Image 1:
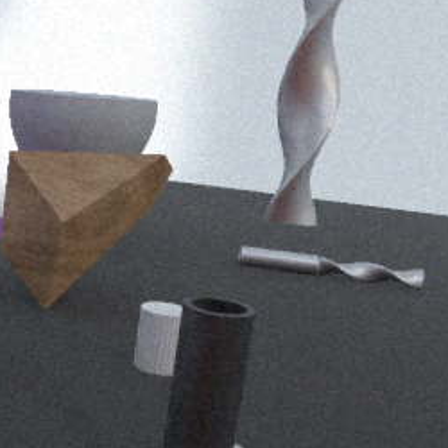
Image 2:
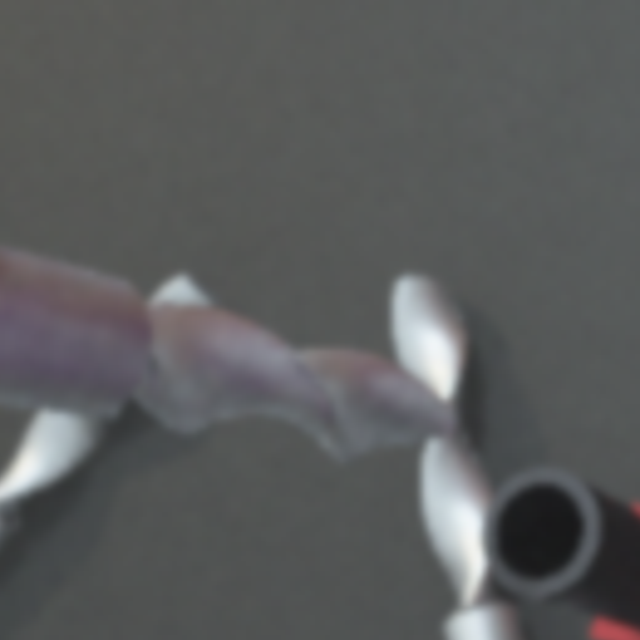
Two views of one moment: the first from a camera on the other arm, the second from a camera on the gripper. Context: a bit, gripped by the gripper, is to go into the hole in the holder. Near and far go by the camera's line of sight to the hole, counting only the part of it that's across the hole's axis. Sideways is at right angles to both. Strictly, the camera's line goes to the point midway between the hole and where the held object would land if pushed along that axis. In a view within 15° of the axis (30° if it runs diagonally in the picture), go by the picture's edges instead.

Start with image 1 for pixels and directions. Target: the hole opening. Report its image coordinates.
(219, 306)
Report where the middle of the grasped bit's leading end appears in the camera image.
(289, 223)
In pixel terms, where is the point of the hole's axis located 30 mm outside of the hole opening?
(238, 179)
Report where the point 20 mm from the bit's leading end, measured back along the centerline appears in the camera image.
(303, 131)
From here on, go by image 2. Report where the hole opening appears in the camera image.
(539, 531)
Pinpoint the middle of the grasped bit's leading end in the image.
(410, 421)
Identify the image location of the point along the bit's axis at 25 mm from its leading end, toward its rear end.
(301, 395)
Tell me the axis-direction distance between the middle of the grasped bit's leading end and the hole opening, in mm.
22
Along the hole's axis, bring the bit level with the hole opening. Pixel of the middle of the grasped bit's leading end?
(484, 457)
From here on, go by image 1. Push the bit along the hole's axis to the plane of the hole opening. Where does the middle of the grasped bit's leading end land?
(273, 320)
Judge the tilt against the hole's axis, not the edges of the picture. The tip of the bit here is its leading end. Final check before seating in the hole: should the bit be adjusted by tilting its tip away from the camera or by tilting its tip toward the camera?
It should be adjusted by tilting its tip 5.8° away from the camera.
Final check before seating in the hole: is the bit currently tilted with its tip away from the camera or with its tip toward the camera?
It is tilted with its tip 5.8° toward the camera.
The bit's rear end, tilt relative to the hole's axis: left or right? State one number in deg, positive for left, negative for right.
0.9
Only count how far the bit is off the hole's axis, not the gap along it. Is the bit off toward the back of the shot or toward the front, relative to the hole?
Toward the front
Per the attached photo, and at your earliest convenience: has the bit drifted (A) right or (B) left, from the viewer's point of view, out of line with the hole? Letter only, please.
A
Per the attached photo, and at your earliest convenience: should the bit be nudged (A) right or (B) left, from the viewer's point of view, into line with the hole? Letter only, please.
B
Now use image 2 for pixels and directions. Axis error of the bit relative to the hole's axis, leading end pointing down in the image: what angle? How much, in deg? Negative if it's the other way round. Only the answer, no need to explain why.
-5.9
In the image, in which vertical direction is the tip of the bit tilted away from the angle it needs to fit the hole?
Up
